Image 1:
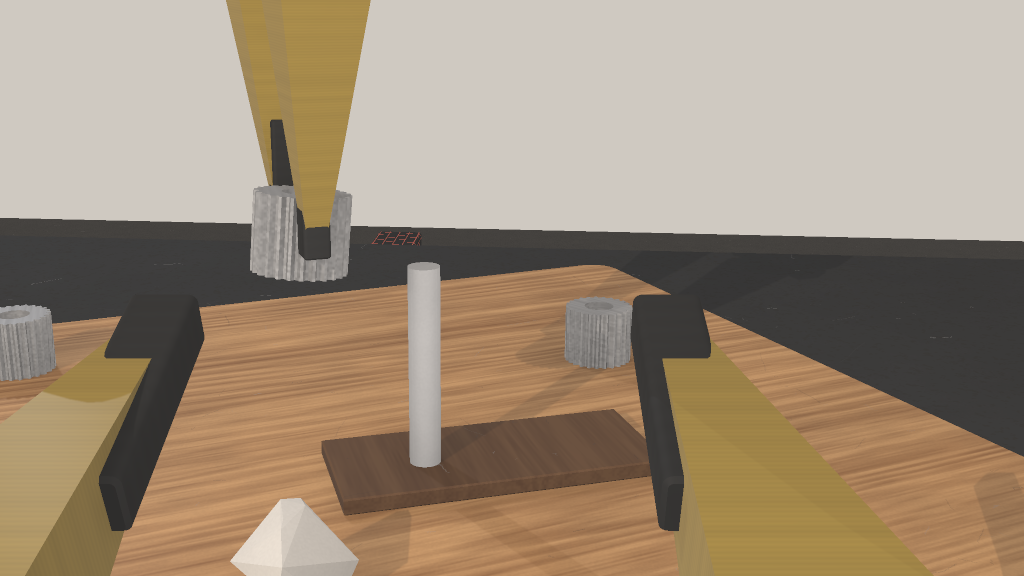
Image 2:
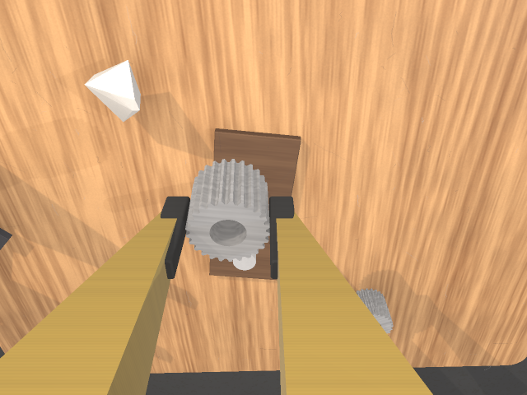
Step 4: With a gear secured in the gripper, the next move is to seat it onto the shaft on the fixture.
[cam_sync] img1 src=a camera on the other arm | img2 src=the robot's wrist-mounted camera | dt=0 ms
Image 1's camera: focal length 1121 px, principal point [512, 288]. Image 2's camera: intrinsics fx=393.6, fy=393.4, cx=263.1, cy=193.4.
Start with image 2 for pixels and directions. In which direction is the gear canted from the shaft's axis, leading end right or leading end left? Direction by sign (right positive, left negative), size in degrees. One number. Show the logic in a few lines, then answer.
Leading end at [230, 189]
20 mm back along its center line: [228, 229]
If it were straight, that would be at [225, 224]
The difference has a component of 2.8 px right
At about 3.24 px/mm, that's 2.8 / 3.24 = 0.9 mm
Its back end leans asin(0.9 / 20) = 3° that way, so its leading end points left
=> -3
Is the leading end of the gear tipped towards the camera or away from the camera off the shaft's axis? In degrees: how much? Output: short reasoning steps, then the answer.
Leading end at [230, 189]
20 mm back along its center line: [228, 229]
If it were straight, that would be at [225, 224]
The difference has a component of 4.7 px away from the camera
At about 2.53 px/mm, that's 4.7 / 2.53 = 1.9 mm
Its back end leans asin(1.9 / 20) = 5° that way, so its leading end points towards the camera
=> Towards, 5°
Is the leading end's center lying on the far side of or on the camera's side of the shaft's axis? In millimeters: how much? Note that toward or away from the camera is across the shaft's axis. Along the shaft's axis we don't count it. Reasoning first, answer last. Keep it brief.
Image 2: leading end at [230, 189], shaft at [244, 261]
Image 1: leading end at [299, 271], shaft at [423, 266]
Let g be the gap along the axis, d the offset away from image 2's camera, and s the offset to the right in image 2
s ≈ -7.5 mm
In image 2 it looks -24.7 mm out along the axis: 0.69 g + 0.73 d + 0.02 s = -24.7
In image 1 it looks -33.8 mm across the axis (right is positive): 0.97 d - 0.22 s = -33.8
Solving: g = 3.1 mm, d = -36.5 mm
=> Camera's side, 36.5 mm
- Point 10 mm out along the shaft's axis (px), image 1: [423, 232]
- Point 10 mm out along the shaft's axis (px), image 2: [243, 279]
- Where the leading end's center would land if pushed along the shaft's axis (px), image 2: [231, 185]
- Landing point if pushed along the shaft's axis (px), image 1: [299, 281]
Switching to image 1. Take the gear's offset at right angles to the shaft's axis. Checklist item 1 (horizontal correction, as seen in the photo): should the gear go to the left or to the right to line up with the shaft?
Right
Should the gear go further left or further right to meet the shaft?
right
